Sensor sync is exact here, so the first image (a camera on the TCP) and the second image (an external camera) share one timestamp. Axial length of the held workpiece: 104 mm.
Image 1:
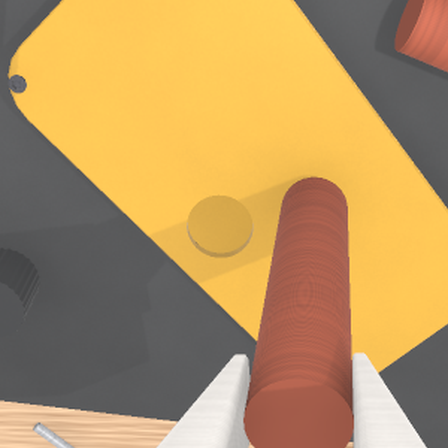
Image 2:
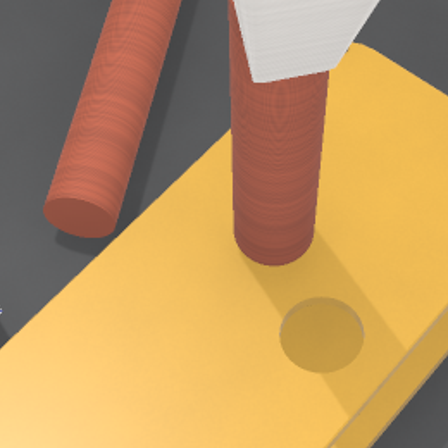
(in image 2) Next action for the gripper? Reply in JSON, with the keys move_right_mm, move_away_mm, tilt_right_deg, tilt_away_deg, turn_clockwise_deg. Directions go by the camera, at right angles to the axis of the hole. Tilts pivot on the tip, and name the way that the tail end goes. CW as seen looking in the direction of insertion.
{"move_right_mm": 11.3, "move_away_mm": -26.2, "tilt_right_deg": -2, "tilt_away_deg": 7, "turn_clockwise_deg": 0}
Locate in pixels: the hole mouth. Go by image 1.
[220, 227]
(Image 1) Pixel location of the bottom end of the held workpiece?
[314, 209]
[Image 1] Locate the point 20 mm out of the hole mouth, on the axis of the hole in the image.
[219, 254]
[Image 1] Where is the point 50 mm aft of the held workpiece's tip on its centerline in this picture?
[308, 287]
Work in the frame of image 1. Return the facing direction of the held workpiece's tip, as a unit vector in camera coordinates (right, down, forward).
[0.04, -0.57, 0.82]
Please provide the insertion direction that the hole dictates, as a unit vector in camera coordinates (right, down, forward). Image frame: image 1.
[-0.08, -0.56, 0.82]
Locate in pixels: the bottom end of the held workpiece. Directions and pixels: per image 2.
[273, 228]
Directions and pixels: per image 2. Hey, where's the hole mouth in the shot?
[321, 334]
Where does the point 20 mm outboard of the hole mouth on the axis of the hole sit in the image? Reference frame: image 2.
[323, 292]
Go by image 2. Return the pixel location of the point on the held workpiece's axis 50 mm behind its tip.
[277, 130]
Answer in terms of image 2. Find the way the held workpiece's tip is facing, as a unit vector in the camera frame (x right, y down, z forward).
[-0.05, 0.49, 0.87]
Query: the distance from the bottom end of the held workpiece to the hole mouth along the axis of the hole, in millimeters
4.0 mm
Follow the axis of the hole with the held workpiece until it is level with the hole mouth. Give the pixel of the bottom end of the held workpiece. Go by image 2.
[274, 237]
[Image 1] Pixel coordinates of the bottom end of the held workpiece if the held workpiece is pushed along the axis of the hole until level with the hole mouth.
[313, 205]
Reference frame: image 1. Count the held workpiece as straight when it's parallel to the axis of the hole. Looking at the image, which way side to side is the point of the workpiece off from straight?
Right
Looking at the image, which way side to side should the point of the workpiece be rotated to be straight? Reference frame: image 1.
Left
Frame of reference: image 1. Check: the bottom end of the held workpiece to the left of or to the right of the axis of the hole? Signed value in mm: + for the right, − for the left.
28.4
